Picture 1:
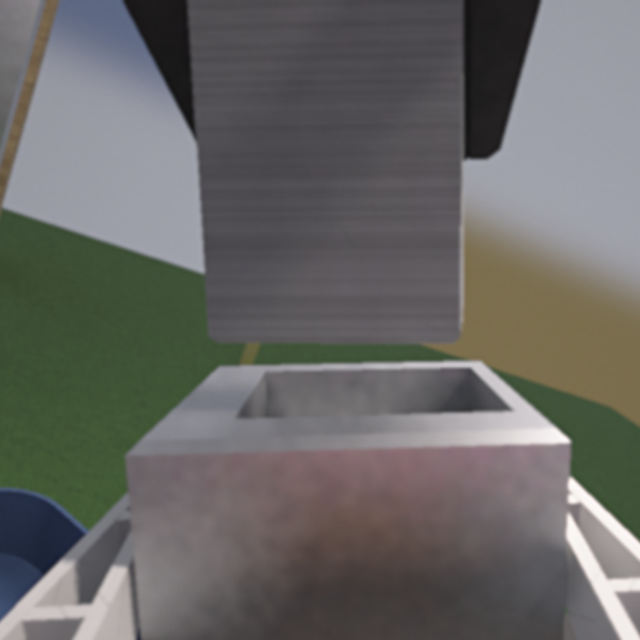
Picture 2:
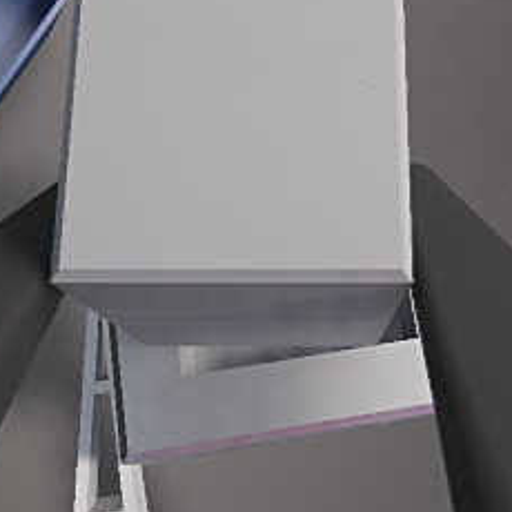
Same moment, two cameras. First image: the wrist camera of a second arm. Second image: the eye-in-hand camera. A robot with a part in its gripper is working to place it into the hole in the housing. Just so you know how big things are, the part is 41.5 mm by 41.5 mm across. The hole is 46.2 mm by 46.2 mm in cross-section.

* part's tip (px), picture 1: (352, 329)
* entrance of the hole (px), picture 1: (372, 388)
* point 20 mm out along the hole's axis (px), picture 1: (370, 285)
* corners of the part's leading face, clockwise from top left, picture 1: (218, 342), (278, 319), (457, 319), (453, 343)
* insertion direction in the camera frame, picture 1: [0.01, 0.98, 0.20]
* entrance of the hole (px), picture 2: (282, 240)
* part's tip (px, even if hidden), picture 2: (263, 234)
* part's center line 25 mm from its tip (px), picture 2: (256, 202)
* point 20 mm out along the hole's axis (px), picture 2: (279, 217)
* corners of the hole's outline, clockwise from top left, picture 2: (155, 148), (375, 114), (418, 338), (181, 377)
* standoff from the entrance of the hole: 11.7 mm
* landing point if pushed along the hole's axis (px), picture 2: (265, 246)
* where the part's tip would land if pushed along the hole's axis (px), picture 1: (354, 389)
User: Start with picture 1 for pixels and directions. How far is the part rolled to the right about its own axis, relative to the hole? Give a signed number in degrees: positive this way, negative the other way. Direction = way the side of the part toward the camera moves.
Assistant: -9
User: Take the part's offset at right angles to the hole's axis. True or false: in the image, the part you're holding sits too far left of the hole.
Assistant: True
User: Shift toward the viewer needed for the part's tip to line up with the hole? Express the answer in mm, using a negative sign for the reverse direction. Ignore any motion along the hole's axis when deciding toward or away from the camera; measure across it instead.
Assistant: -0.8
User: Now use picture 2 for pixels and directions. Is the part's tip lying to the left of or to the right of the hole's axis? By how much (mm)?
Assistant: 3.4 mm left
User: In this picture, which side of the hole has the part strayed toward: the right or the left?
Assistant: It has strayed toward the left.
